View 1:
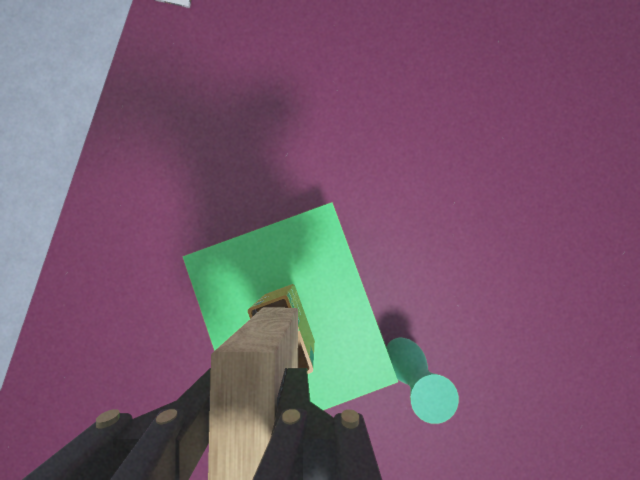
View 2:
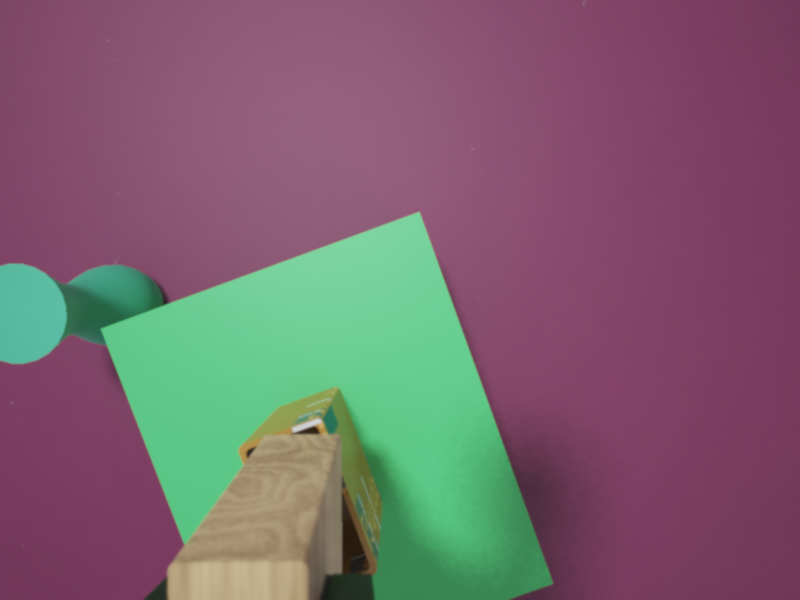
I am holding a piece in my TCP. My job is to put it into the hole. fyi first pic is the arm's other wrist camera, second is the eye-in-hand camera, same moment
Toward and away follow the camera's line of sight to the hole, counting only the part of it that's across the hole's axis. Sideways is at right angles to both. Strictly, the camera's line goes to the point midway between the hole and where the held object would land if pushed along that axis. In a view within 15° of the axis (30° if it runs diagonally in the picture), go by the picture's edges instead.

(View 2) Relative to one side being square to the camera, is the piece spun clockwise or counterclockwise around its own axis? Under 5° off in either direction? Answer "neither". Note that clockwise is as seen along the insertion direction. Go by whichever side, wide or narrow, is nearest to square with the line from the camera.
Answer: Counterclockwise
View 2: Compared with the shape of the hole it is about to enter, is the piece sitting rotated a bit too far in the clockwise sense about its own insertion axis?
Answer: Yes
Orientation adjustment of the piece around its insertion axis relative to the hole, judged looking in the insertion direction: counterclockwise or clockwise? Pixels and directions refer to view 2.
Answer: counterclockwise
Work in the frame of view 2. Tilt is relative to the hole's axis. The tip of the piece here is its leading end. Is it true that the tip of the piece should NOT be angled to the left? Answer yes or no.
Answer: yes
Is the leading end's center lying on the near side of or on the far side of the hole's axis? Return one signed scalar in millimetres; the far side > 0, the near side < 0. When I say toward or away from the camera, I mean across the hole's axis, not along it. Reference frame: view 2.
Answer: -1.2
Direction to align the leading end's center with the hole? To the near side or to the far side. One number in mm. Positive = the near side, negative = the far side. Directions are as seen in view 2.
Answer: -1.2
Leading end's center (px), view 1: (279, 346)
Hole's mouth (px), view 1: (280, 340)
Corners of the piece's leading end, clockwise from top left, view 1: (261, 307), (297, 307), (297, 386), (260, 385)
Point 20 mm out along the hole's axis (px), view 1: (273, 356)
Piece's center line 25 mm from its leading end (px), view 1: (267, 369)
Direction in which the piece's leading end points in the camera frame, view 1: [0.03, 0.05, 1.00]
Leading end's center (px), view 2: (303, 512)
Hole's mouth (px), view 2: (308, 510)
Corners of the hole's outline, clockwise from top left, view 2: (244, 450), (316, 424), (371, 569), (299, 595)
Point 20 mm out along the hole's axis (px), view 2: (291, 550)
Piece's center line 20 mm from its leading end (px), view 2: (288, 557)
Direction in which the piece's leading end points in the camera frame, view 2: [-0.03, -0.05, 1.00]
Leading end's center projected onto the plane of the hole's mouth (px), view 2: (306, 504)
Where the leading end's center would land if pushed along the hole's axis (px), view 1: (280, 342)
